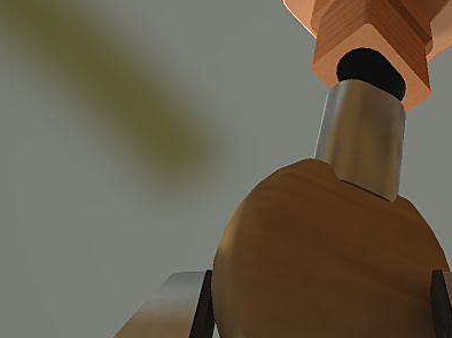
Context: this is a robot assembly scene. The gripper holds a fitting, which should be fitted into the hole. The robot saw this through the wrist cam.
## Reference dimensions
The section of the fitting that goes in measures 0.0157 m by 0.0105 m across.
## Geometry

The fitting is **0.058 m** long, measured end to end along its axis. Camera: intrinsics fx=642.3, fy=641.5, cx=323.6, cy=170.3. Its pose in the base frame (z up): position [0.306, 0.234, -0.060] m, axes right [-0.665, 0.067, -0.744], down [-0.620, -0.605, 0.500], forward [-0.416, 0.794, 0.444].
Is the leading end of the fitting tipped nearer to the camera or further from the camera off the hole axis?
Nearer

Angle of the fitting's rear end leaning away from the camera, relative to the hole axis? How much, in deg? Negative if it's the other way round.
+12

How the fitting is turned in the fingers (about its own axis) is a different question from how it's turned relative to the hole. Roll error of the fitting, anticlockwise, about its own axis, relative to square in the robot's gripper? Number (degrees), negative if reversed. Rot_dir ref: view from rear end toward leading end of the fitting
-27

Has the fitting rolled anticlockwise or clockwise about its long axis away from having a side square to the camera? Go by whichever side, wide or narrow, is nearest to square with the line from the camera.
Clockwise

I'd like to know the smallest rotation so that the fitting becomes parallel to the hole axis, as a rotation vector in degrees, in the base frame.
[11, 0, 6]

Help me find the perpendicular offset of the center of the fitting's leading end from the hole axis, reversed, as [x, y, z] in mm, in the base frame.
[-2.7, 0.0, 1.2]

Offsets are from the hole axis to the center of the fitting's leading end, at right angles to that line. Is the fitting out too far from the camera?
No

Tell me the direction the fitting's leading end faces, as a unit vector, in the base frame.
[0.10, 0.98, -0.19]

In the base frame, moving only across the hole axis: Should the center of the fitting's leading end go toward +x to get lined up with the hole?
No

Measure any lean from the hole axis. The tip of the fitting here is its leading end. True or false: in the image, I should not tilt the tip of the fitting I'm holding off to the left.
False

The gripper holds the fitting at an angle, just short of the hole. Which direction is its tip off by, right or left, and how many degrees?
Right, 5 degrees

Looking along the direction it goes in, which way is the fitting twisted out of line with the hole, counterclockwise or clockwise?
It's twisted 20° counterclockwise out of line.

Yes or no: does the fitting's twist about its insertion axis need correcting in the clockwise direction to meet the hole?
Yes

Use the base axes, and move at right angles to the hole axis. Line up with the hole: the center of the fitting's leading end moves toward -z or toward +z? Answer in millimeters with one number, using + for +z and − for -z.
+1.2

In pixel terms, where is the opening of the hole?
(371, 80)

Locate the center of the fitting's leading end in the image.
(366, 105)

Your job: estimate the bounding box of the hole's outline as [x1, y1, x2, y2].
[336, 48, 405, 111]

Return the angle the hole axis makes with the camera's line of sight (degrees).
29°

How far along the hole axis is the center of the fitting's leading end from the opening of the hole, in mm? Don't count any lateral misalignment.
14.4 mm

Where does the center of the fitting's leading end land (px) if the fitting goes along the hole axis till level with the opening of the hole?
(367, 68)
